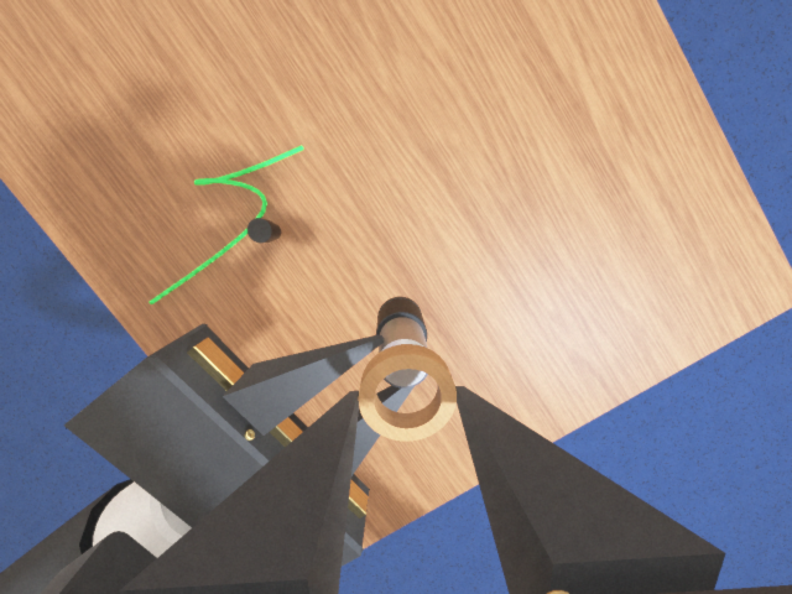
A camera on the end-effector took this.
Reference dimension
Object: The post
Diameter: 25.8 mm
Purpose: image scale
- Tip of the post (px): (404, 366)
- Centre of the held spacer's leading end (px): (406, 385)
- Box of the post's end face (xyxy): [381, 344, 427, 386]
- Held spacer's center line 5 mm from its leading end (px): (407, 392)
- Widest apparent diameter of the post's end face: 46 px
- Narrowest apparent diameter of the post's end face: 41 px
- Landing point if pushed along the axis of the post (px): (404, 366)
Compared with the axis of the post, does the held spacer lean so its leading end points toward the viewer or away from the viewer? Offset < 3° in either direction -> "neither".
neither
